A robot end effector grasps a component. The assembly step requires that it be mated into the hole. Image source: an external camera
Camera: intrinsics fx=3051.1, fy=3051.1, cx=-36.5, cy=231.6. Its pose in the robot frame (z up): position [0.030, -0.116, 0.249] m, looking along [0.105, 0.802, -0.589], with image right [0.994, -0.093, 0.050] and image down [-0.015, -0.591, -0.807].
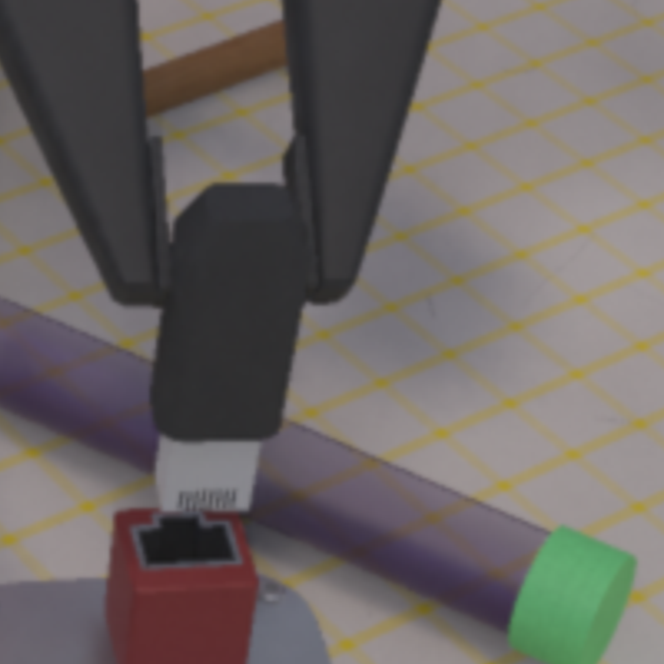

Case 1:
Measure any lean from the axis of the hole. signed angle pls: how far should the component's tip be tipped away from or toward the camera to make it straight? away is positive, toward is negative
-5°

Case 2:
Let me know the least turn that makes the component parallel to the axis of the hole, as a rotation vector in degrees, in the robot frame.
[-5, 0, 0]

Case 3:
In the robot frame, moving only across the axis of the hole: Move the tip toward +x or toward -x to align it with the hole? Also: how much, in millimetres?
-x, 1.2 mm

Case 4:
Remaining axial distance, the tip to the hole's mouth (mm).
9.2 mm

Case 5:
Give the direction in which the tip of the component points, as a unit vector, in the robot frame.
[0.00, 0.10, -1.00]

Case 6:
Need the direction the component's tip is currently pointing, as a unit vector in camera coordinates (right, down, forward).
[-0.06, 0.75, 0.66]

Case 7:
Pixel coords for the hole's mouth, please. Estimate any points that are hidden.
(186, 545)

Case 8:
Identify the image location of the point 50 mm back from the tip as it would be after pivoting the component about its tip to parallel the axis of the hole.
(240, 184)

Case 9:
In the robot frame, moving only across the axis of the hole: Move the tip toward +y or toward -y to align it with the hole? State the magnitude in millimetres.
0.0 mm

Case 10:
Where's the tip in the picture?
(201, 493)

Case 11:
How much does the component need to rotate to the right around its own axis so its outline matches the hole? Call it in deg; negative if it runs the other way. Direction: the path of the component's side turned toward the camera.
+3

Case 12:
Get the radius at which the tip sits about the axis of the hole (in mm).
1.2 mm
